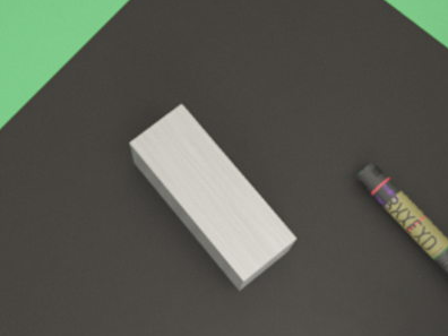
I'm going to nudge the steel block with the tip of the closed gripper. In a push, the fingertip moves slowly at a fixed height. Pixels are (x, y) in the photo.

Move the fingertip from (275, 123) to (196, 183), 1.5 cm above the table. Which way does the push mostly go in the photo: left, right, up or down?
left

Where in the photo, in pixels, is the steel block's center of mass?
(210, 198)

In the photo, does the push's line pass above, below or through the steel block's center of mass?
Above it

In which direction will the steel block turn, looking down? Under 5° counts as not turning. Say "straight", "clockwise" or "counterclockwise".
counterclockwise
